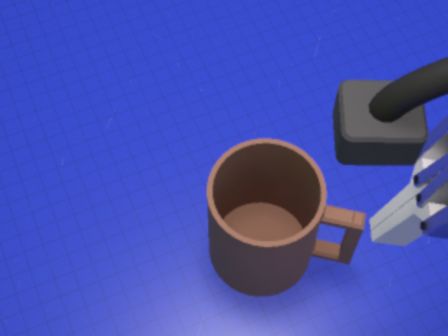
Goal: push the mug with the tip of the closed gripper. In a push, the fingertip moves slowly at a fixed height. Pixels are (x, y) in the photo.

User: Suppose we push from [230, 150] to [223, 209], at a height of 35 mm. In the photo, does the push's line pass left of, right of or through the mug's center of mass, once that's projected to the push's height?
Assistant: Left of it

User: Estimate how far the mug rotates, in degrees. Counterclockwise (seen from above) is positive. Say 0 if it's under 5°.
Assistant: 17
